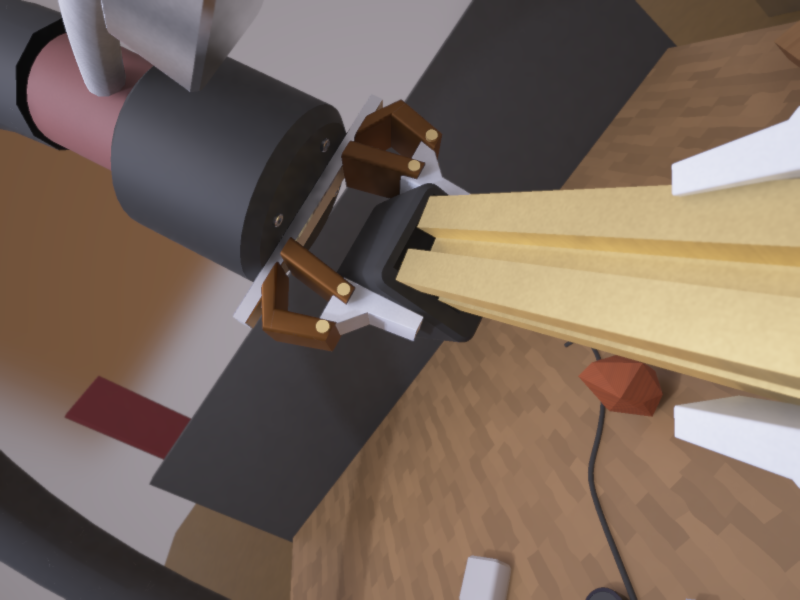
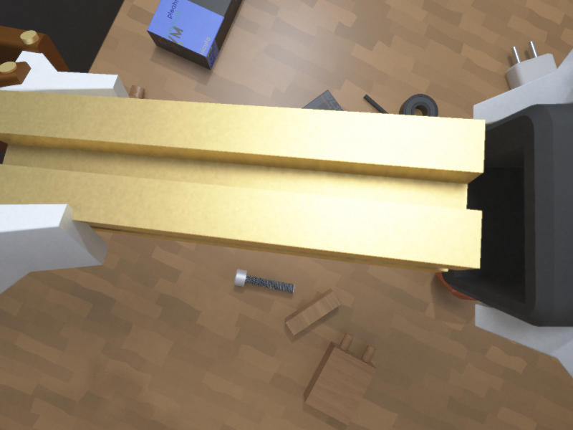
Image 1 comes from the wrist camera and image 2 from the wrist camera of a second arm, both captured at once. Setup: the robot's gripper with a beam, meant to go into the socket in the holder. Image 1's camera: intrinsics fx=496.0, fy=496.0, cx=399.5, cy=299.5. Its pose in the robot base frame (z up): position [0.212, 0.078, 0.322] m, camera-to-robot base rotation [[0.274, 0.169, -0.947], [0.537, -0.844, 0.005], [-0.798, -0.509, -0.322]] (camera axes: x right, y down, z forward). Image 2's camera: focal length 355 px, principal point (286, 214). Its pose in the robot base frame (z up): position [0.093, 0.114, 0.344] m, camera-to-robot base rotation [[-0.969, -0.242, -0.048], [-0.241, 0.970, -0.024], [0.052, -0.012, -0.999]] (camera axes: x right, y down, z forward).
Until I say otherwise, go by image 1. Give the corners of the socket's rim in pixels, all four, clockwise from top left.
(433, 193), (494, 242), (459, 314), (393, 267)

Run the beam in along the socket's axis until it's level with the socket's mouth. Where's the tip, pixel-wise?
(434, 257)

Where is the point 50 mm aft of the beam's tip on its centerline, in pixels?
(556, 270)

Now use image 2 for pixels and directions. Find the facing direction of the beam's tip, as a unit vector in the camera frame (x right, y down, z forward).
[0.98, 0.10, -0.15]

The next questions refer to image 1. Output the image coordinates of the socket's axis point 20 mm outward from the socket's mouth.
(479, 249)

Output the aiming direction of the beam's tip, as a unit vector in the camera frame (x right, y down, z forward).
[-0.49, -0.15, 0.86]

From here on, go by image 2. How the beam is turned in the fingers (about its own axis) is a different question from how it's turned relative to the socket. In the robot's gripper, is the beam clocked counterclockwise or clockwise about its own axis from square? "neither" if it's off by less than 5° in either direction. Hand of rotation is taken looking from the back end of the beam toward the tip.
clockwise

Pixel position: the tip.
(456, 207)

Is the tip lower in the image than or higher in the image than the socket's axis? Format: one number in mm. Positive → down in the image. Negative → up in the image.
-4.0

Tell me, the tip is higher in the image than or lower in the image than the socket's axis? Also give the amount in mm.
higher, 4.0 mm

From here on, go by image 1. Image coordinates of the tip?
(446, 255)

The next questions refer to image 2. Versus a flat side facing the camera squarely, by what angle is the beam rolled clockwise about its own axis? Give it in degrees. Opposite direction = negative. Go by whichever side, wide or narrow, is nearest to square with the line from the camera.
-14

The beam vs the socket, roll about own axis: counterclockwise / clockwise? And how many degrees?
counterclockwise, 10°

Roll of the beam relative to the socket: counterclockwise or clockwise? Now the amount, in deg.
counterclockwise, 10°

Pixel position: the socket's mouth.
(482, 223)

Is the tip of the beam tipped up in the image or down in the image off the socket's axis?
down

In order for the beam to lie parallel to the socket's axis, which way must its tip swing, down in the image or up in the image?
up

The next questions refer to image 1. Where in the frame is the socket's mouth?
(446, 254)

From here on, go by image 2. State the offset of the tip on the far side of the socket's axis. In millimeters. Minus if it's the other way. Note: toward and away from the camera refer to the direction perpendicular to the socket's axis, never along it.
-3.9

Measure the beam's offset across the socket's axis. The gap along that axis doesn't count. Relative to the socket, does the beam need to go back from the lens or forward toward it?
Back from the lens, 3.9 mm.

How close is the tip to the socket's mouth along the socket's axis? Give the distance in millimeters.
8.2 mm

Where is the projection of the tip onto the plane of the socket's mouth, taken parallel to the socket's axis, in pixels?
(491, 207)

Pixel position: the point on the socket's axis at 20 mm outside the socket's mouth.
(401, 224)

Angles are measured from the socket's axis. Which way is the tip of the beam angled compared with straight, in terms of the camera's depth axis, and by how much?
Toward the camera, 7°
